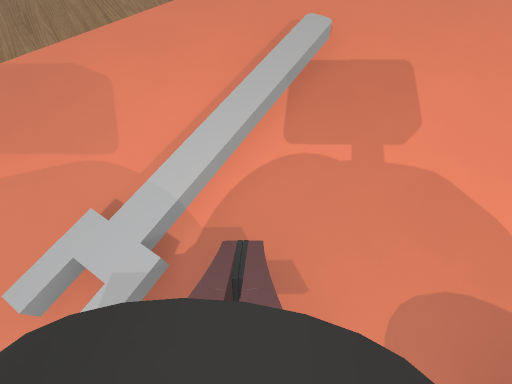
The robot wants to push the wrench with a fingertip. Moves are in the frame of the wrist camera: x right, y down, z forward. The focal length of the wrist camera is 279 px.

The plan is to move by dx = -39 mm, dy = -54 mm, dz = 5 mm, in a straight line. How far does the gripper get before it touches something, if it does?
All the way

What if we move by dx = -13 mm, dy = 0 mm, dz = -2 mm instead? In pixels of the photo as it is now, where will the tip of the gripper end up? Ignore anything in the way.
(212, 251)
